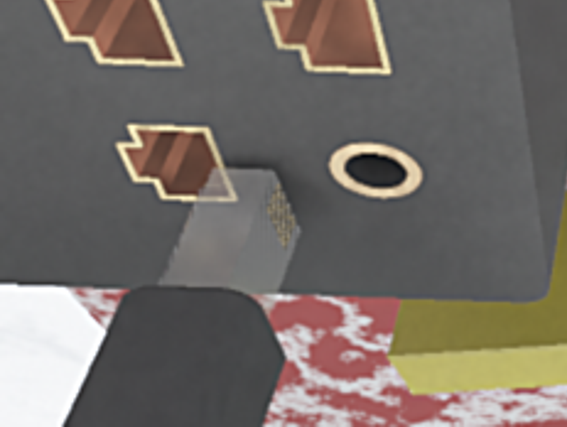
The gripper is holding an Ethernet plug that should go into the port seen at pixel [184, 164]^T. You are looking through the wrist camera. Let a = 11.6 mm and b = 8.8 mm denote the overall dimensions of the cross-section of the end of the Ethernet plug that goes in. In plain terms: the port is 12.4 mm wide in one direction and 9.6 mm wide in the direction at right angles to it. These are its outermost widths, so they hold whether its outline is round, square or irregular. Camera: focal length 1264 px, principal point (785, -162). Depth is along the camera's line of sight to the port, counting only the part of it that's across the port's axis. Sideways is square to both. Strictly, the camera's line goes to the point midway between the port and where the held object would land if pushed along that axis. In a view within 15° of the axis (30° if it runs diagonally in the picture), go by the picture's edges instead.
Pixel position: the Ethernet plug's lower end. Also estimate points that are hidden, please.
(258, 198)

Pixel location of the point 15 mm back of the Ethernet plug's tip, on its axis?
(207, 324)

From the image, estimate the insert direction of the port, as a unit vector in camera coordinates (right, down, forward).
[0.01, -0.65, 0.76]

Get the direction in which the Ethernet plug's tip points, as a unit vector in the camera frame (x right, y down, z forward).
[0.03, -0.64, 0.76]

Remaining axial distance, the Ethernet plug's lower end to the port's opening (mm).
2 mm

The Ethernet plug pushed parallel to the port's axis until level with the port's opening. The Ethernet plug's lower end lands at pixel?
(263, 187)

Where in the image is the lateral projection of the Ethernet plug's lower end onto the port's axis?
(179, 175)

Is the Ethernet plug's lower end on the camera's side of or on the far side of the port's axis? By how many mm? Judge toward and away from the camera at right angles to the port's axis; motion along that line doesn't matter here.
0 mm

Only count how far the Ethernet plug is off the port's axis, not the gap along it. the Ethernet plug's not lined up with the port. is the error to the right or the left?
to the right

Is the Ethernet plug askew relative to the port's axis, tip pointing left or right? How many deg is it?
1 degree right

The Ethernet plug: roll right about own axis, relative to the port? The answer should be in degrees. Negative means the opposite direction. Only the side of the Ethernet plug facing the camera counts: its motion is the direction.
-3
